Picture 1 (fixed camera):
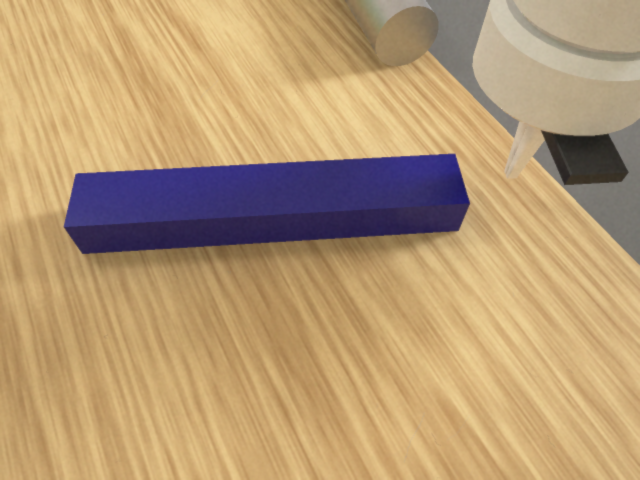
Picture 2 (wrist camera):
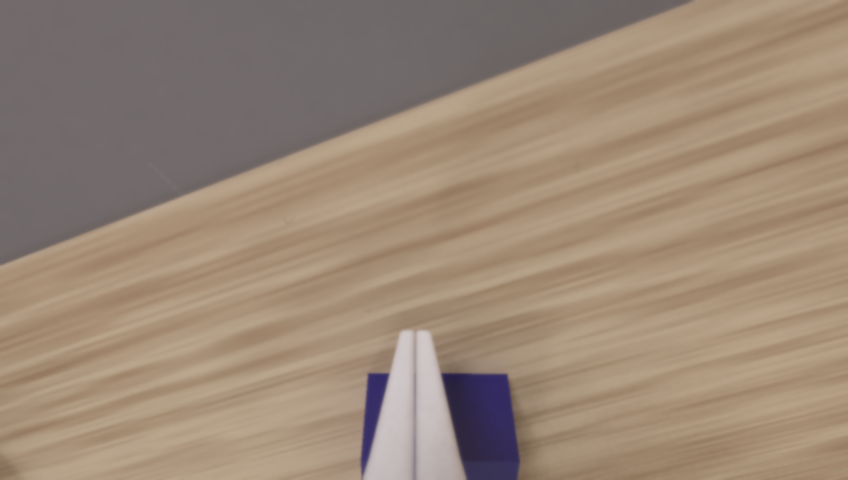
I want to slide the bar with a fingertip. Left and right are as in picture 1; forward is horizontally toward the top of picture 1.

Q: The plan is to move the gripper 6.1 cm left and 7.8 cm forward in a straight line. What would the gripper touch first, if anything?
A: Nothing
